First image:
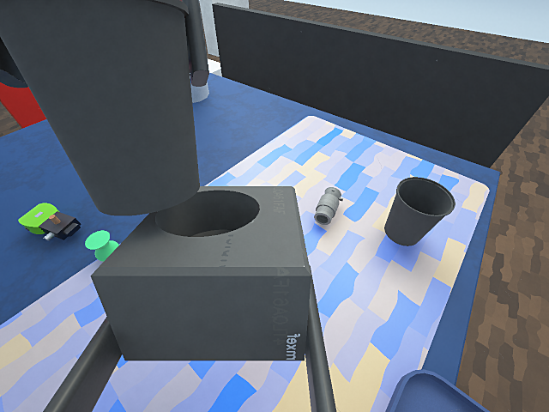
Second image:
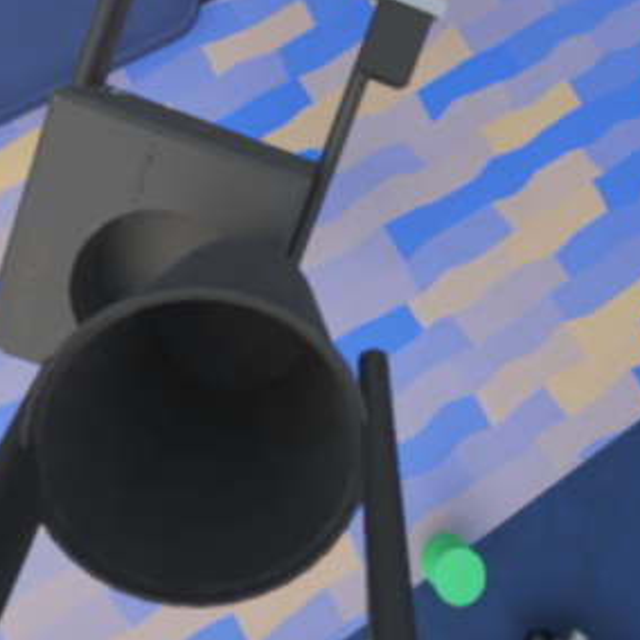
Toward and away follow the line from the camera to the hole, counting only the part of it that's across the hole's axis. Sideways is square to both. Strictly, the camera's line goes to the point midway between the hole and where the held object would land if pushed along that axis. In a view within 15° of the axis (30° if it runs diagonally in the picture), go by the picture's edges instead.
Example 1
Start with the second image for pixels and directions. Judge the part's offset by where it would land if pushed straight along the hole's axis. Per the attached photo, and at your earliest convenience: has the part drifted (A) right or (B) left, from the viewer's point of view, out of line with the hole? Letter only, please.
A

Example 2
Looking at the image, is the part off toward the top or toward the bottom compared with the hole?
It's off toward the bottom of the image.

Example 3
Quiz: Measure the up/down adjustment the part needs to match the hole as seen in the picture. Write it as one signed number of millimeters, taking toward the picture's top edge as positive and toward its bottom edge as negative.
+1.9 mm

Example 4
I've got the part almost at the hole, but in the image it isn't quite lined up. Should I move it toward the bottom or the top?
top

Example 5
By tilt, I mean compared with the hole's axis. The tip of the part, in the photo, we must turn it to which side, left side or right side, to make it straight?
right

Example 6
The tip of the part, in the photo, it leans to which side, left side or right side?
left
